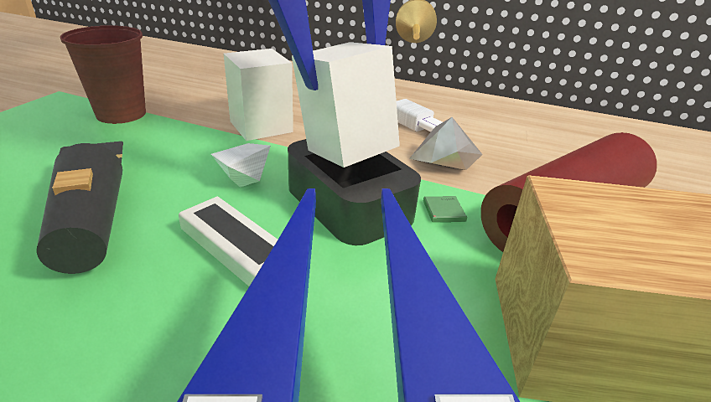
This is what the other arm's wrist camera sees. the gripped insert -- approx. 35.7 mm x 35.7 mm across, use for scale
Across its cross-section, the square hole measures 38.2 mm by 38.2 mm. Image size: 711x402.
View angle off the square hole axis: 61.0°
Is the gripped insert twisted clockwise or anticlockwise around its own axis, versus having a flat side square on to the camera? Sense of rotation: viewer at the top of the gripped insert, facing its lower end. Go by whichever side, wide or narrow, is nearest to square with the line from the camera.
Anticlockwise
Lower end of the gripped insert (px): (352, 148)
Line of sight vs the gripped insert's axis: 69.2°
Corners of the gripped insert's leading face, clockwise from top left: (308, 150), (360, 132), (399, 146), (343, 167)
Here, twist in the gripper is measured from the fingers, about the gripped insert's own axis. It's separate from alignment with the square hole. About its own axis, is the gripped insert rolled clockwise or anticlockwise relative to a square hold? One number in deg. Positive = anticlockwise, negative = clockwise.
0.0
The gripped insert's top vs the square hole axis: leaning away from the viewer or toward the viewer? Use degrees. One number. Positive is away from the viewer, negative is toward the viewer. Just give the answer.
6.1
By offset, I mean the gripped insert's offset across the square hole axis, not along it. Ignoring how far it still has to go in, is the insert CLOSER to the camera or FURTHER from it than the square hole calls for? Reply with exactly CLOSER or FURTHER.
FURTHER
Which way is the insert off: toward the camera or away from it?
Away from the camera, 3.2 mm.
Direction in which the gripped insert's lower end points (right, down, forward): [0.12, 0.88, 0.46]
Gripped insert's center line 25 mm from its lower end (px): (347, 103)
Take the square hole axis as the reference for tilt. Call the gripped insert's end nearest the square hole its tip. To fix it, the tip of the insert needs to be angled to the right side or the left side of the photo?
It needs to be angled to the left side.
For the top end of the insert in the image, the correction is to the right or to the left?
right
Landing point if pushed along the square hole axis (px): (352, 159)
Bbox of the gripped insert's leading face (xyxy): [308, 132, 399, 167]
